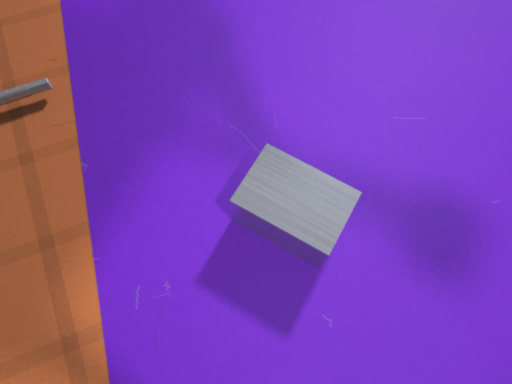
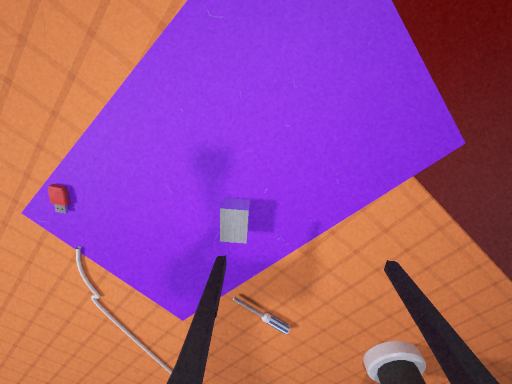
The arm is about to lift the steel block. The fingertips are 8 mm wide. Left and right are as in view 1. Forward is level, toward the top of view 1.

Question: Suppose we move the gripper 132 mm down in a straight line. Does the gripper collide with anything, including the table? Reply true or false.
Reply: true
